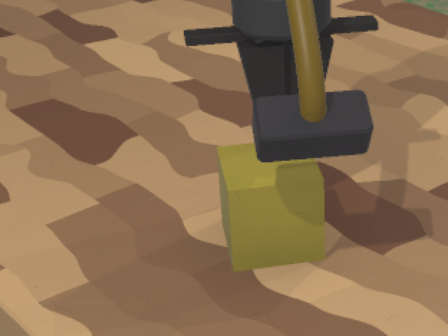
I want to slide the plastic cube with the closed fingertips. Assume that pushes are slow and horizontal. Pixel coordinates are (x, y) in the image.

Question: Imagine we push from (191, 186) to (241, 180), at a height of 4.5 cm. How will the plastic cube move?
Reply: It slides along with almost no turn.
